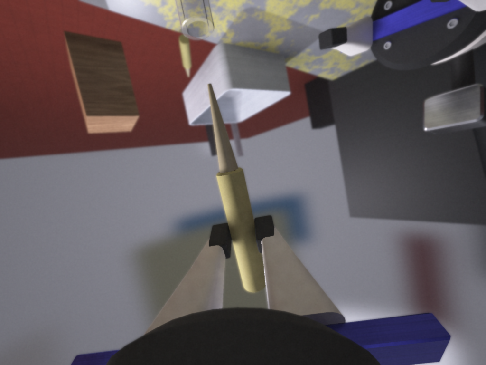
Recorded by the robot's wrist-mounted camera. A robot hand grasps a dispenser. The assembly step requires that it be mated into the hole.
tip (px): (209, 84)
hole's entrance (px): (198, 29)
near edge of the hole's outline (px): (196, 21)
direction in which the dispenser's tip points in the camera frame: [-0.21, -0.95, -0.21]
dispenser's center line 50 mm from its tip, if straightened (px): (232, 192)
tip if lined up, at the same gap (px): (210, 86)
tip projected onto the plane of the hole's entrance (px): (197, 25)
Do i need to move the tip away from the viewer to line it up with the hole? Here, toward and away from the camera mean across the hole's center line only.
yes
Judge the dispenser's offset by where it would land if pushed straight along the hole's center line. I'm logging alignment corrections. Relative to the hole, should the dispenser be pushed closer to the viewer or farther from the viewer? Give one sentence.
It should be pushed farther from the viewer.
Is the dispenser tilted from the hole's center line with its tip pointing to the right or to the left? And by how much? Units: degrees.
left, 1.2°
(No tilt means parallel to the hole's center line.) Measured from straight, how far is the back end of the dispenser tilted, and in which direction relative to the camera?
7.3°, away from the camera
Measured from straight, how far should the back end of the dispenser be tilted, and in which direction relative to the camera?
7.3°, toward the camera
